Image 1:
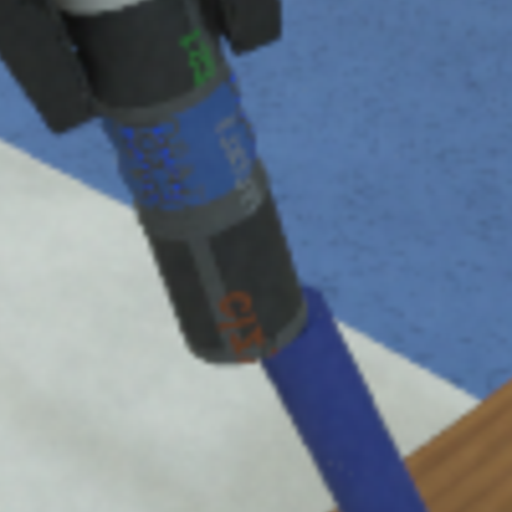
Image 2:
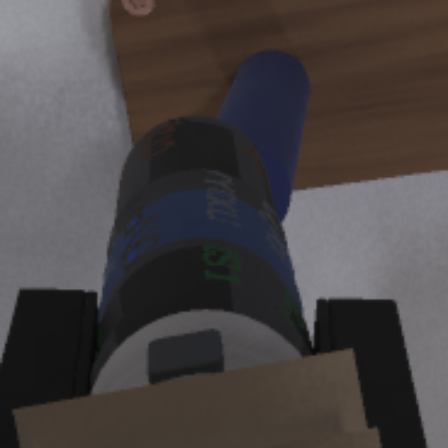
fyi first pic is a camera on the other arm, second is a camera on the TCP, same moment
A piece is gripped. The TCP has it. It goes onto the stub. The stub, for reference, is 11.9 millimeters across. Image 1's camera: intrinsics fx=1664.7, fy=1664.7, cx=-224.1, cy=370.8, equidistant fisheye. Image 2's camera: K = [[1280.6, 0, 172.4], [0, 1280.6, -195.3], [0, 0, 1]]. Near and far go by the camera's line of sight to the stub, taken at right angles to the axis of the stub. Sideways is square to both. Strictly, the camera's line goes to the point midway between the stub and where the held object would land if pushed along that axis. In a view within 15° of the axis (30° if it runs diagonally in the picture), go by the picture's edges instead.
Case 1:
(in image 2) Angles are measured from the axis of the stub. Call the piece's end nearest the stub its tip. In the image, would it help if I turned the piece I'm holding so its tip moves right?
Yes
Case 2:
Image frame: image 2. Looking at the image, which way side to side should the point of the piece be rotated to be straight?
Right
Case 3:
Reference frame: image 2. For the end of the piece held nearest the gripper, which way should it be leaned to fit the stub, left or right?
left
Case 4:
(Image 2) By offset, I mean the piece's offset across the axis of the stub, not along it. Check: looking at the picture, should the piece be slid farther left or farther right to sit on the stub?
Farther right
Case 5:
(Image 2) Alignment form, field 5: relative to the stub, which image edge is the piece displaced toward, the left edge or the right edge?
Left edge
